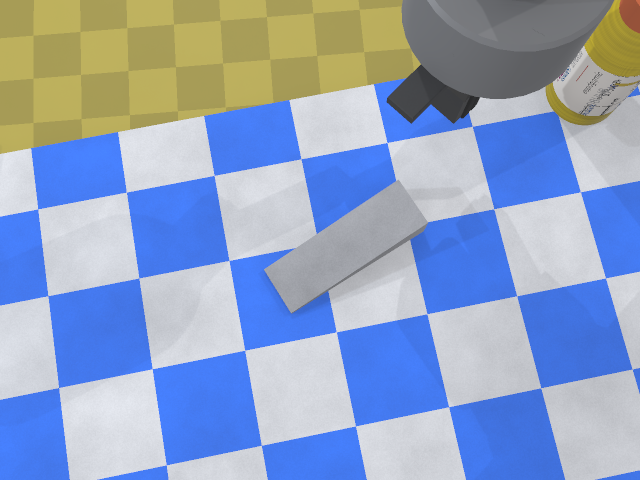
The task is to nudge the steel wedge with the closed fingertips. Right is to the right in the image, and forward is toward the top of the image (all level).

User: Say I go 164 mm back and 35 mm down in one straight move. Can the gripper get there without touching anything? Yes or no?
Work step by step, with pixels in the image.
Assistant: Path of the gripper's tip: (456, 100) to (457, 405)
Height above the table: 56 mm to 21 mm
Nothing is in the way.
Answer: Yes
